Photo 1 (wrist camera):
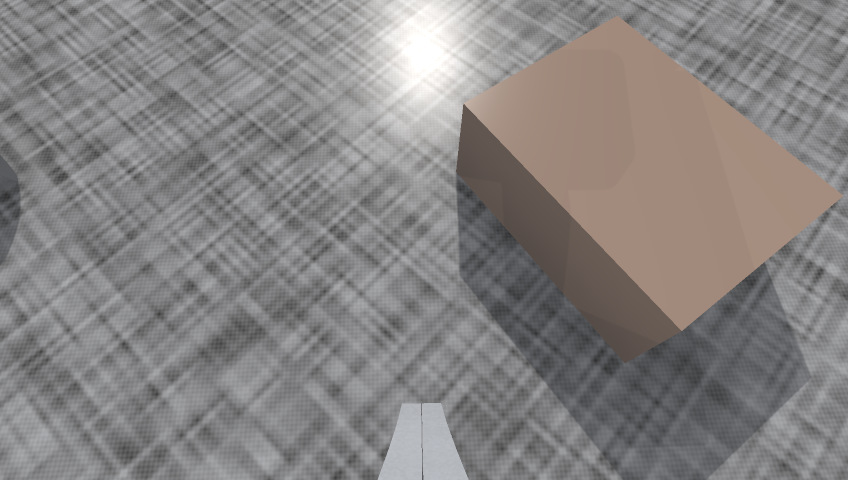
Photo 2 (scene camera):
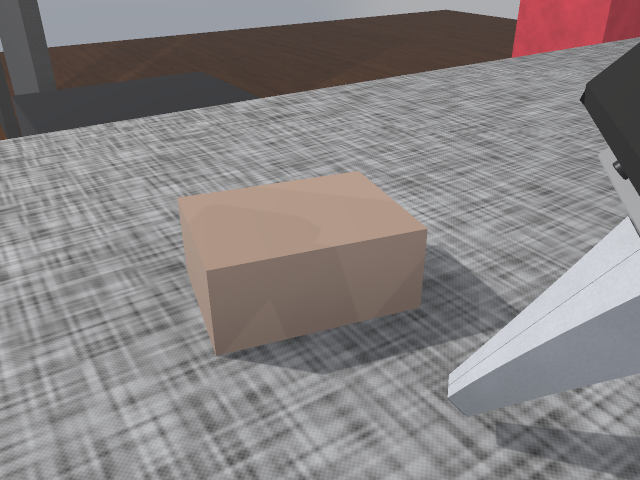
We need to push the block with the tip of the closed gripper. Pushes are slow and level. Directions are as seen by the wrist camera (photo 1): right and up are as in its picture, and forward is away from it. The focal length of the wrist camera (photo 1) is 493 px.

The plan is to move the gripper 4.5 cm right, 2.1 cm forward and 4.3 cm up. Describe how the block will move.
It slides along with almost no turn.

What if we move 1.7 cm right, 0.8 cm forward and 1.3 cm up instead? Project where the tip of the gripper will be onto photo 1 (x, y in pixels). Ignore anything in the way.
(489, 352)
